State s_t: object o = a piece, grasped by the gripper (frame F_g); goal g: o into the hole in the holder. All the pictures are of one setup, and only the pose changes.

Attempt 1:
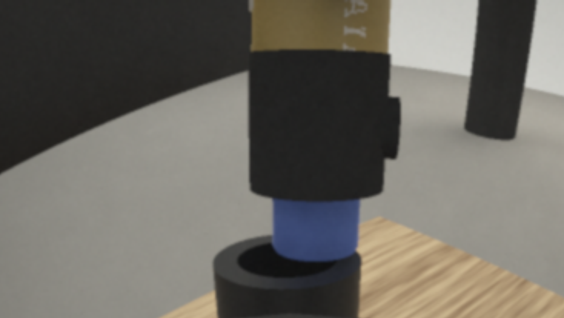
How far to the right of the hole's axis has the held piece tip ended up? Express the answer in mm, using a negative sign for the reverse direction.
5.7
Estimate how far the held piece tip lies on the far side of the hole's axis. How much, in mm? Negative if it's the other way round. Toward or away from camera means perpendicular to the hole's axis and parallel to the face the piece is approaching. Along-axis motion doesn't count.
4.7
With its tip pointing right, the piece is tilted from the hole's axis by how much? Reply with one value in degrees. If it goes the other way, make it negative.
0
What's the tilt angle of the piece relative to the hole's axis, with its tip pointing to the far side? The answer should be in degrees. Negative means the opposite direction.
-2
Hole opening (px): (287, 258)
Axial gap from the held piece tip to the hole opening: 0.4 mm

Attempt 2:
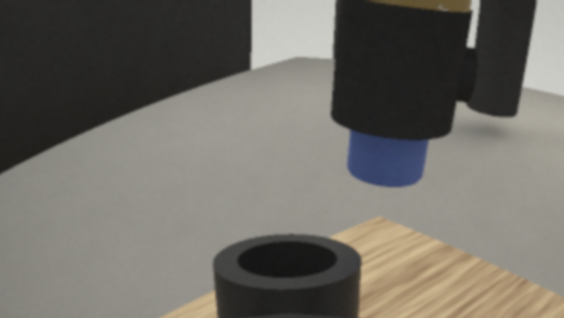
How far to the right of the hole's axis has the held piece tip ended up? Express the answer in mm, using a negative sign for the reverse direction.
19.9
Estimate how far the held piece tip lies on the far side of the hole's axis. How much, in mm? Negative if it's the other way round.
22.9
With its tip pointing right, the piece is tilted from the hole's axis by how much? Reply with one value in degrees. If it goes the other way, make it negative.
-2
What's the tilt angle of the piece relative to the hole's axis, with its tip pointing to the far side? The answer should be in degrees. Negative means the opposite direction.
11
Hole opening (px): (287, 258)
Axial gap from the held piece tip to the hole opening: 13.0 mm

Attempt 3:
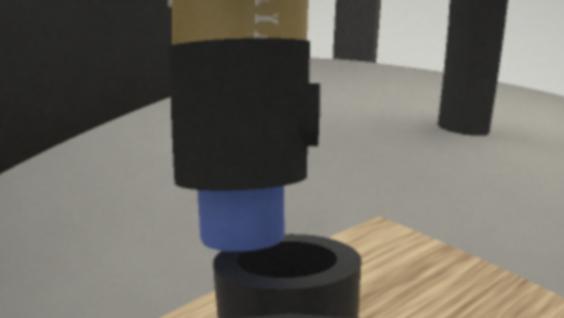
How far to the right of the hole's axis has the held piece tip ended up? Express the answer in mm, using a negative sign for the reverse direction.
-8.8
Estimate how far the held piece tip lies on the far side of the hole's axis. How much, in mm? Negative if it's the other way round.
5.9
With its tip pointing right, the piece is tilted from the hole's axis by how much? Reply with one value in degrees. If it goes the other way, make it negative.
0
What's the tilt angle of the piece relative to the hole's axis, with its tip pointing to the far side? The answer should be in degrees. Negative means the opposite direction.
-2
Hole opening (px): (287, 258)
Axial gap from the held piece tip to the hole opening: 2.4 mm

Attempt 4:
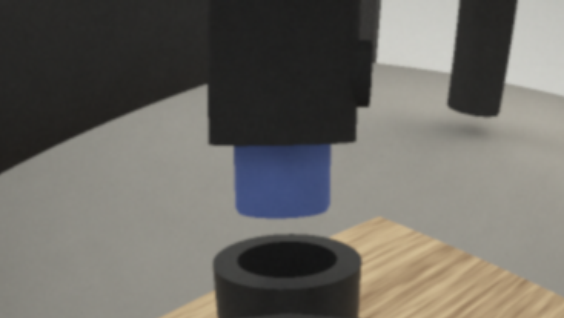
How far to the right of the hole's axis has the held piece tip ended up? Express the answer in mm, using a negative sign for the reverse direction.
-0.8
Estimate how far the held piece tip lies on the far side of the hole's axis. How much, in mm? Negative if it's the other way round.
-3.1
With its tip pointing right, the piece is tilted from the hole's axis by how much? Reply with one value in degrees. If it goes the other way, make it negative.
0
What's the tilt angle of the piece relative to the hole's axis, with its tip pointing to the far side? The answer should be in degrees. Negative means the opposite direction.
-6
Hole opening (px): (287, 258)
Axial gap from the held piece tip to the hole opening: 10.9 mm

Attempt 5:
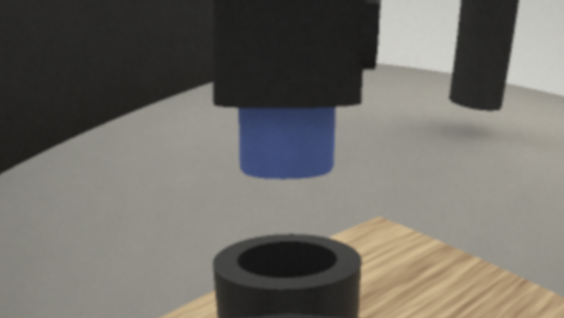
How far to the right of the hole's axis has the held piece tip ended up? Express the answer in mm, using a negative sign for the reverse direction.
0.0
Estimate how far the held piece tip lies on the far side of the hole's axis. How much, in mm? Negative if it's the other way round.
0.0
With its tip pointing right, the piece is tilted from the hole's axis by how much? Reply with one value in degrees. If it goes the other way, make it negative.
0
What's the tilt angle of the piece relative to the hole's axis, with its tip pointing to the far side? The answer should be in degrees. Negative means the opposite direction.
0
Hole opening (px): (287, 258)
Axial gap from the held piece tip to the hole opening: 17.9 mm

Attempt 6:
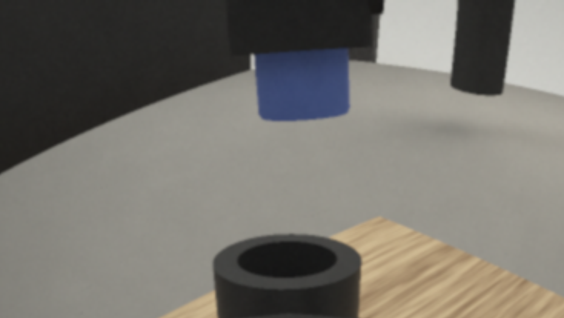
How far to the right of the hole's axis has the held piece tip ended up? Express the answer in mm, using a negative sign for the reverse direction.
3.2
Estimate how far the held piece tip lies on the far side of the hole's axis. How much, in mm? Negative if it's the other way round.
6.5
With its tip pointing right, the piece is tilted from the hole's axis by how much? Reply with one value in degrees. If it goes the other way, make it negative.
4
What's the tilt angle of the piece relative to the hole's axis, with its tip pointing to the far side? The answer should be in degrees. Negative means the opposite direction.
2
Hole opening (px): (287, 258)
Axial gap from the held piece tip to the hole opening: 27.6 mm
